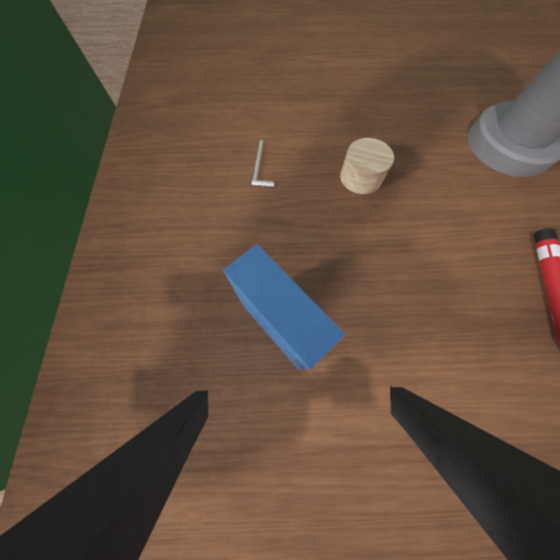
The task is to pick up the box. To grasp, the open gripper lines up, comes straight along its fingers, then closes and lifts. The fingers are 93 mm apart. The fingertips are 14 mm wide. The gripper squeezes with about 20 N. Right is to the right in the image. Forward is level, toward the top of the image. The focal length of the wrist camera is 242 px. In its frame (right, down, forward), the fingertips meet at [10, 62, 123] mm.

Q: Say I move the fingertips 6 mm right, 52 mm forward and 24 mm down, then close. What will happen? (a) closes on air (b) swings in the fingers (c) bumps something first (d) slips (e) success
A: e

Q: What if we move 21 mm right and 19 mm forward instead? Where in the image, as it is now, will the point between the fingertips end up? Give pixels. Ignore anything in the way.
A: [338, 362]

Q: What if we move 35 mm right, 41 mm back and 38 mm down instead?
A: [355, 469]

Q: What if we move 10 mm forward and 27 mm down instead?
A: [295, 378]
